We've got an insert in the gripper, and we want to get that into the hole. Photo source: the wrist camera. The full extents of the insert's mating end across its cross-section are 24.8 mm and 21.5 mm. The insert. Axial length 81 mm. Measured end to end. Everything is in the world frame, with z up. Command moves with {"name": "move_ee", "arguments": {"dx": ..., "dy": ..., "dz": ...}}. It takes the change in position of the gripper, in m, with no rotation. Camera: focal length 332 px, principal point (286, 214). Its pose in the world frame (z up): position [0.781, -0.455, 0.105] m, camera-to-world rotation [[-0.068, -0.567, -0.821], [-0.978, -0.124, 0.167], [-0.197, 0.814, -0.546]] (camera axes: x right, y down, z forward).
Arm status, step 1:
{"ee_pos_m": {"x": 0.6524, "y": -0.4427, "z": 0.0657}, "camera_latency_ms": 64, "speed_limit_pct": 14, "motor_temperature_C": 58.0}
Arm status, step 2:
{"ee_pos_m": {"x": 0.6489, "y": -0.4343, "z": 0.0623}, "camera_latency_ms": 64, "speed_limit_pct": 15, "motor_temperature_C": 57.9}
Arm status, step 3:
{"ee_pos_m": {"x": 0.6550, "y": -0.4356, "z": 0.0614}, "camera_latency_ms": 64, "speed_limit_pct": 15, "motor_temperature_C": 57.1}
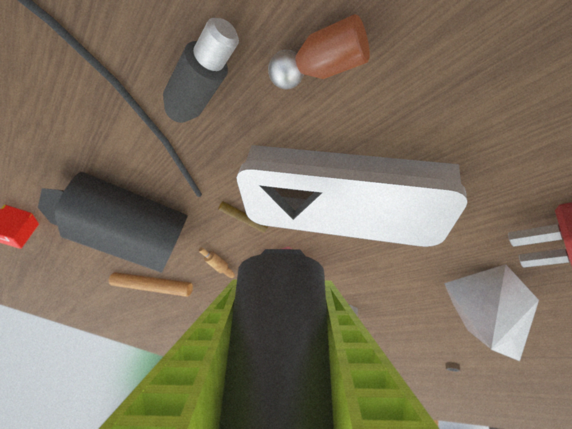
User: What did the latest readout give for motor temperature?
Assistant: 57.1 C
